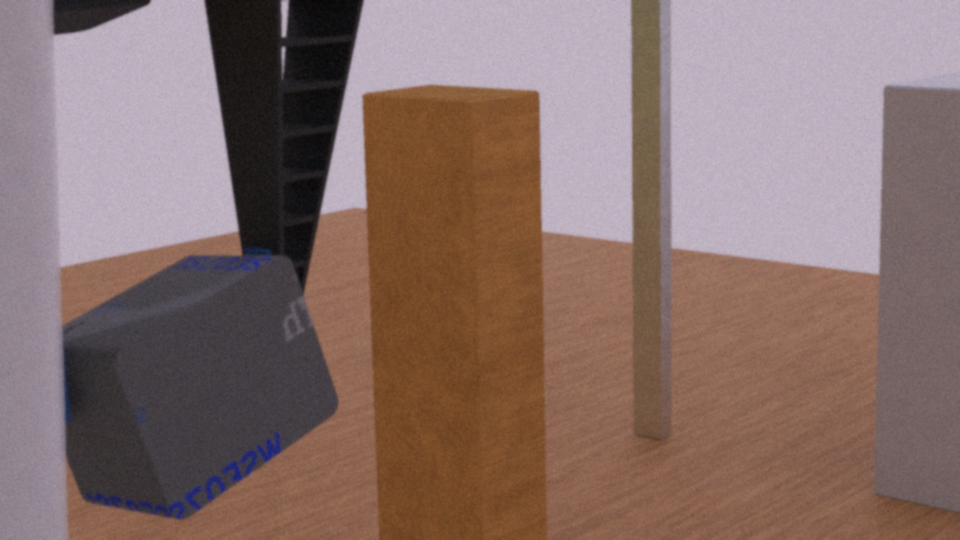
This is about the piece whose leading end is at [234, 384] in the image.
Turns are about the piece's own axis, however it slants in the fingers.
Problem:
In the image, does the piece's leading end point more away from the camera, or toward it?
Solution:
toward

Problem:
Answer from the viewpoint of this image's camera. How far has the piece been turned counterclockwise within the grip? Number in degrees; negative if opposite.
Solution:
15

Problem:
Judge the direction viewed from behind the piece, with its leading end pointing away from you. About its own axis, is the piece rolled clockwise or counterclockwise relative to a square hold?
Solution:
clockwise

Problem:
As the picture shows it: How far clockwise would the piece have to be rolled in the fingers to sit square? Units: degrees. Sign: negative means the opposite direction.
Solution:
15
